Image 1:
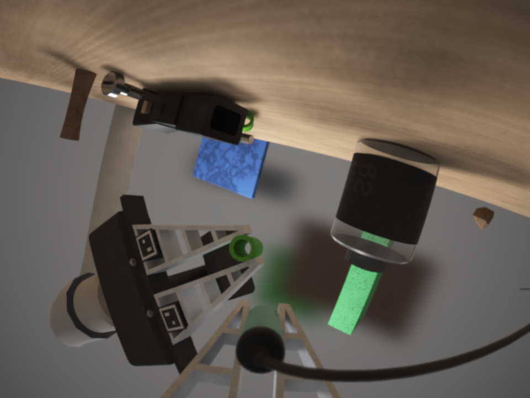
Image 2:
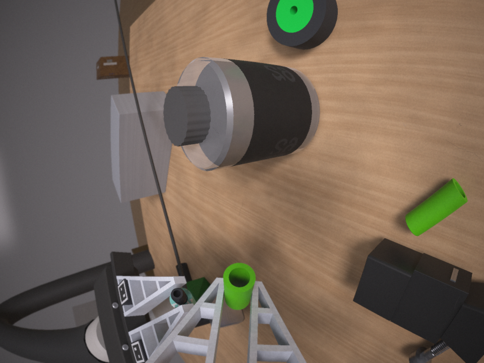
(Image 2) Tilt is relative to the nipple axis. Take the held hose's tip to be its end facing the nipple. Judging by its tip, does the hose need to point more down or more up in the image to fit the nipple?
up
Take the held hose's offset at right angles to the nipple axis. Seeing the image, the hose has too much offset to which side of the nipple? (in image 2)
The right
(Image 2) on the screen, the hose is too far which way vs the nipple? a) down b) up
a
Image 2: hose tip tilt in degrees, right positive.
2
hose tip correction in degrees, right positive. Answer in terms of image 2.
-2
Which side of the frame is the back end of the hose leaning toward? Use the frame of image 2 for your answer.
Left
